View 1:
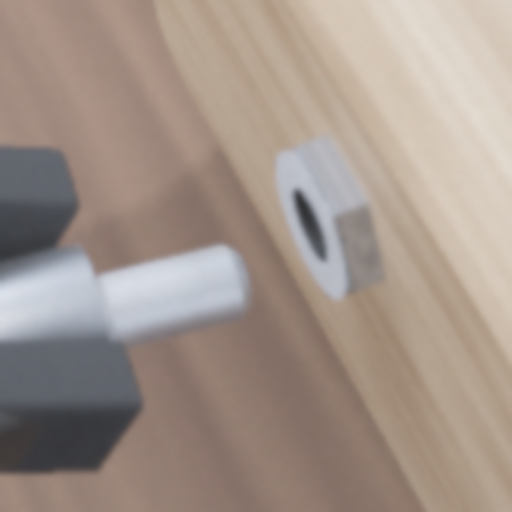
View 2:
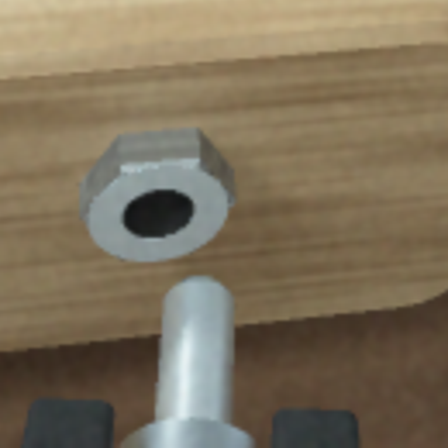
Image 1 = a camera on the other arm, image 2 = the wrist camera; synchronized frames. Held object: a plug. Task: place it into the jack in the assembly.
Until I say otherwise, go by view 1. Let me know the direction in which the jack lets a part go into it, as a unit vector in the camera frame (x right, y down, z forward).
[0.92, -0.33, 0.20]

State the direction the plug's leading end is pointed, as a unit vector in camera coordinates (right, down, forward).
[0.97, -0.23, 0.12]

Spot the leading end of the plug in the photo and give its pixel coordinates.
(243, 279)

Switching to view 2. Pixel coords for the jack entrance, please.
(158, 213)

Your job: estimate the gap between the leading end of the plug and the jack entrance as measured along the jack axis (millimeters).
7 mm

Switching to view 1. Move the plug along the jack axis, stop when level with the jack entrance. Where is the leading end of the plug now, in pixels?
(328, 246)

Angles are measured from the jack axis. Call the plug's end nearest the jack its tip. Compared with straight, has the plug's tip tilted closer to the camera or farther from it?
Closer to the camera.

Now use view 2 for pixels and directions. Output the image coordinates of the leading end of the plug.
(200, 292)

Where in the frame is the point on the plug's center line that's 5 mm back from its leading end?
(196, 367)

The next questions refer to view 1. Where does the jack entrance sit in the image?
(310, 225)

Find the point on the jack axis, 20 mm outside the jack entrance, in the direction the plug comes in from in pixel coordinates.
(60, 322)

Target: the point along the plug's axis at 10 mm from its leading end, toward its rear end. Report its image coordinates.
(109, 313)

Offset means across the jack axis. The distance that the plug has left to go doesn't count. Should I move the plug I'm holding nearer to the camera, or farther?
I should move it farther.

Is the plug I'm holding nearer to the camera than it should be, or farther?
It's nearer than it should be.

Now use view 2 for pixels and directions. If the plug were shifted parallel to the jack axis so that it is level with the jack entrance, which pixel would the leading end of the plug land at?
(193, 200)

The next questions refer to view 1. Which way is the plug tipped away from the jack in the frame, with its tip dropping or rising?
dropping

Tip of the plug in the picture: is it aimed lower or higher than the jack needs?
lower
